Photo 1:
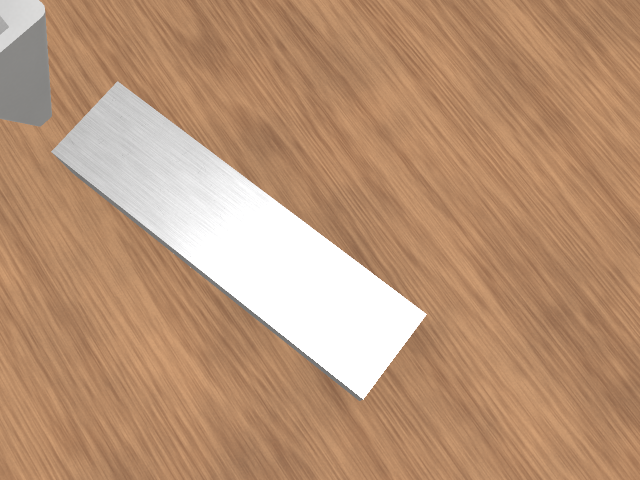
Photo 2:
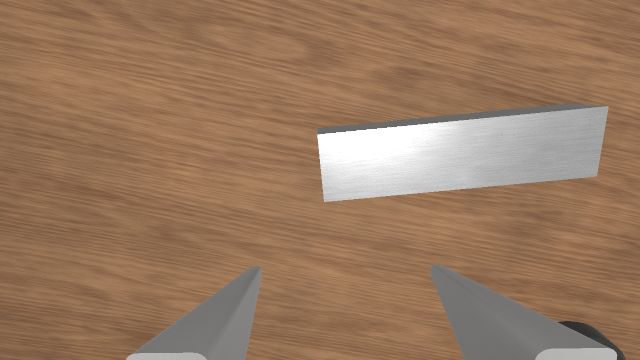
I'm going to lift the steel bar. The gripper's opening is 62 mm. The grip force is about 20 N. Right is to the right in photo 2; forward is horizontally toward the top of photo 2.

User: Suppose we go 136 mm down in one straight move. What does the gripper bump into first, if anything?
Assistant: The steel bar
